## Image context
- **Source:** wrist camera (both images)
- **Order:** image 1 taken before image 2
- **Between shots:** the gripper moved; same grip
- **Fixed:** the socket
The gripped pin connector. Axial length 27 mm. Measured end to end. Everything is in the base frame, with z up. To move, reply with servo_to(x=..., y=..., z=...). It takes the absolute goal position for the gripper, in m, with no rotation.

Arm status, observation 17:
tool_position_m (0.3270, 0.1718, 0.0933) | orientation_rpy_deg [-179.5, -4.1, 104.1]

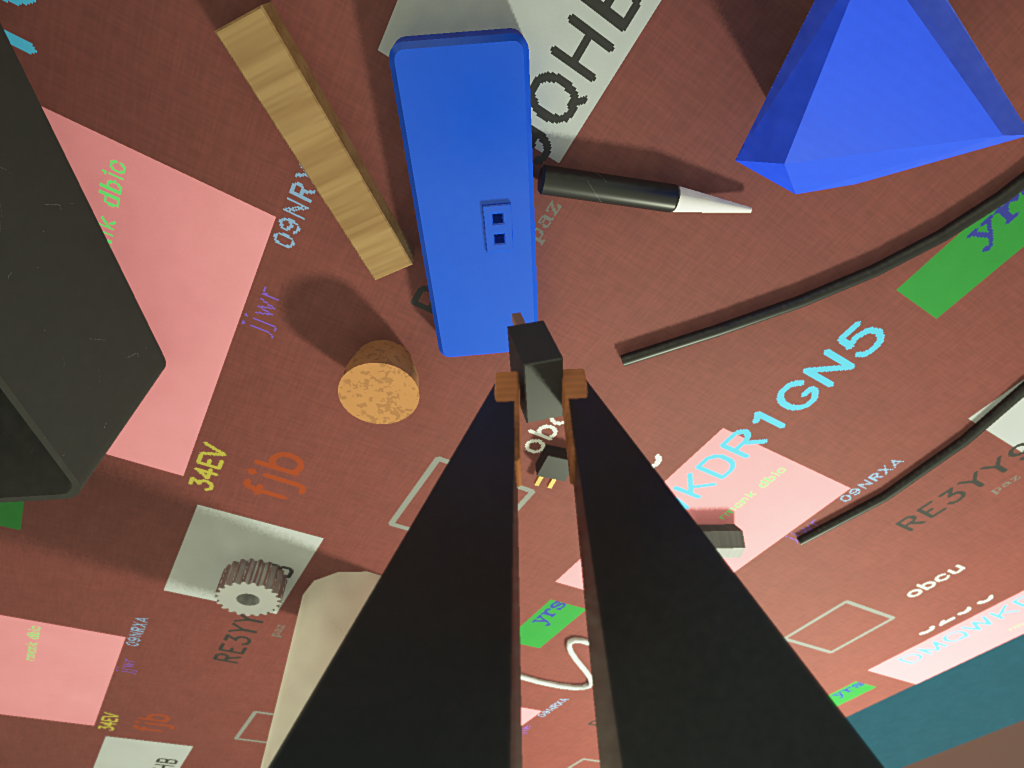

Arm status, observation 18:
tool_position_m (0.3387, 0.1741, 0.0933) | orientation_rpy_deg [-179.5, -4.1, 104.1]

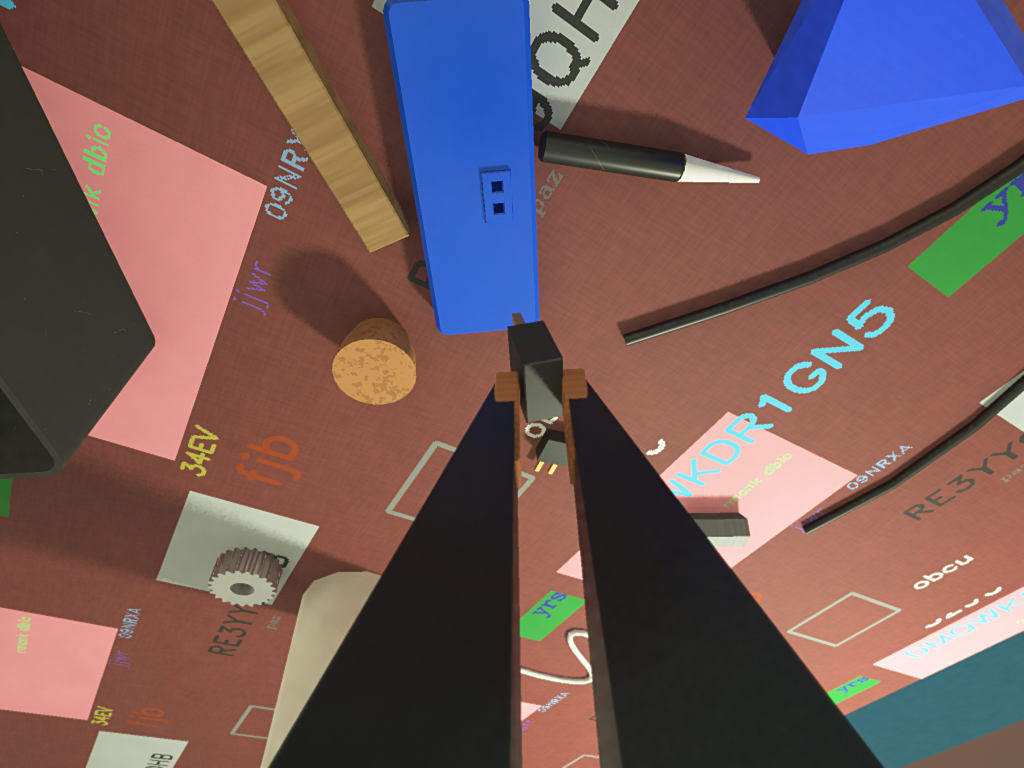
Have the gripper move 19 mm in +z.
servo_to(x=0.3387, y=0.1741, z=0.1123)

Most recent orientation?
[-179.5, -4.1, 104.1]
